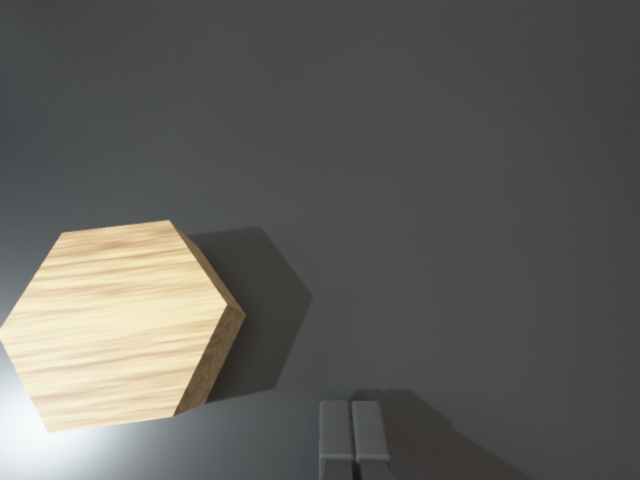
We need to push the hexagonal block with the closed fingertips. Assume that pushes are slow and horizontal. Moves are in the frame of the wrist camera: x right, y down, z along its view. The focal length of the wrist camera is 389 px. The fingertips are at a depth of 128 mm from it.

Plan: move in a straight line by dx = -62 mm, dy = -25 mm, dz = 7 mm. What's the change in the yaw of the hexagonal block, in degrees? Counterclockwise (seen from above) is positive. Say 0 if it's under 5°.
0
